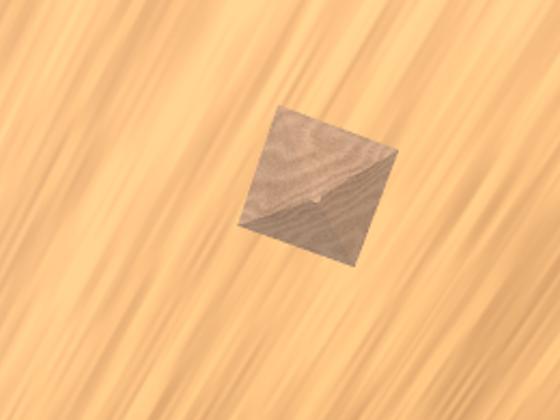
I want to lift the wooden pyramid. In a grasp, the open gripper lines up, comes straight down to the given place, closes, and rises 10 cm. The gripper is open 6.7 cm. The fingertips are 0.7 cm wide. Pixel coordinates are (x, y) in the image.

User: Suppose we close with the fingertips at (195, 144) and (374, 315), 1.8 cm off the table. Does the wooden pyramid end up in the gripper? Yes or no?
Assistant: No
